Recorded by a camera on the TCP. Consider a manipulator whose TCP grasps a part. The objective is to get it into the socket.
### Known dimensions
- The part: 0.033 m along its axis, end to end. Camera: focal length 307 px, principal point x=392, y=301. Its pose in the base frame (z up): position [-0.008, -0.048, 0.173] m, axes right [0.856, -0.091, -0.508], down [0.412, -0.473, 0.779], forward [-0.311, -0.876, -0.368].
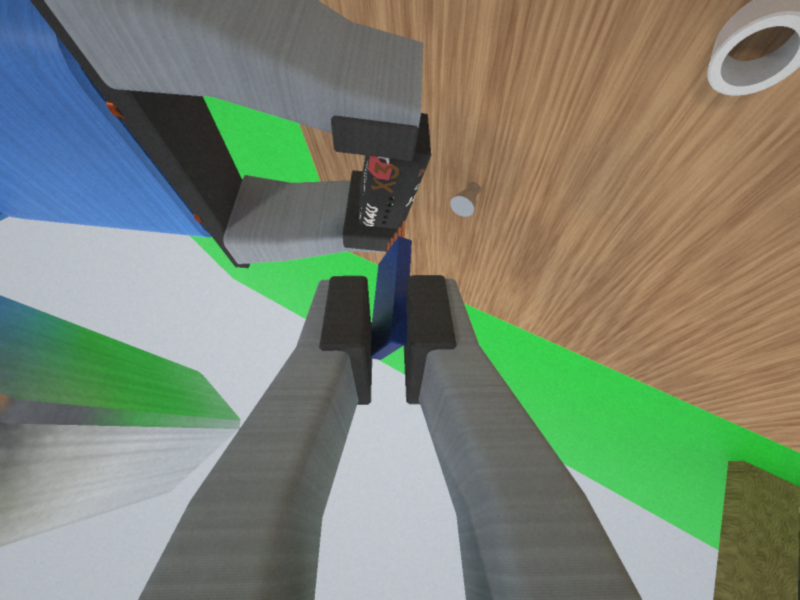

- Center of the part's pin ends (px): x=395, y=233
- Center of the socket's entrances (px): x=387, y=211
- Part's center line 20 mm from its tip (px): x=390, y=299
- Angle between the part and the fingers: 13°
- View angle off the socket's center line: 51°
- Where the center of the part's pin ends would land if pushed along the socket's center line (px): x=395, y=213
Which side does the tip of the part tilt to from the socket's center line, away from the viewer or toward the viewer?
Away
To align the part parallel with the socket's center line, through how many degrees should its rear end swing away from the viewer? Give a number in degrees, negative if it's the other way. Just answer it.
5
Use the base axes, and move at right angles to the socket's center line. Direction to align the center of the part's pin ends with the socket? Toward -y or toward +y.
+y
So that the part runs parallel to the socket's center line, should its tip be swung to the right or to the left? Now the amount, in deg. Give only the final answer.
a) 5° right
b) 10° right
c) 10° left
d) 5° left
d
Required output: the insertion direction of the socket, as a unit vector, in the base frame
[-0.51, 0.10, -0.85]
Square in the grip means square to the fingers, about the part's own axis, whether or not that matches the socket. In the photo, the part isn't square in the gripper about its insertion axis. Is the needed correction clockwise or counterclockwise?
Counterclockwise
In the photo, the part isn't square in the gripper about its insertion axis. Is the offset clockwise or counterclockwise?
Clockwise
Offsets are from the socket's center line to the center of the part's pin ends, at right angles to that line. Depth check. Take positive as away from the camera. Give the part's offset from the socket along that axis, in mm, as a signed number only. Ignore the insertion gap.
+1
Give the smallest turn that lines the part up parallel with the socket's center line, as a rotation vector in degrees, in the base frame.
[5, 4, -2]
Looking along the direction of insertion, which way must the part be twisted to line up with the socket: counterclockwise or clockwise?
counterclockwise
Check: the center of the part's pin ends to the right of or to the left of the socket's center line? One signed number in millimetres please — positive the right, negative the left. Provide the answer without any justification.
2
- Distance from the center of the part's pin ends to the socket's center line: 2 mm
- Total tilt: 7°
